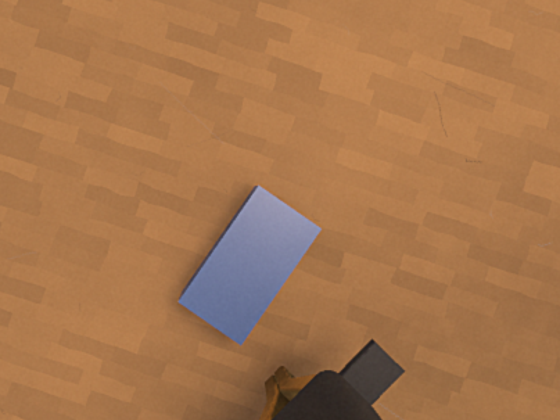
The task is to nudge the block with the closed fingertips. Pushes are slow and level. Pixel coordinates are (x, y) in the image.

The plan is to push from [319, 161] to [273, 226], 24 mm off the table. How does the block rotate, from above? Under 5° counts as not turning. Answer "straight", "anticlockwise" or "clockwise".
straight
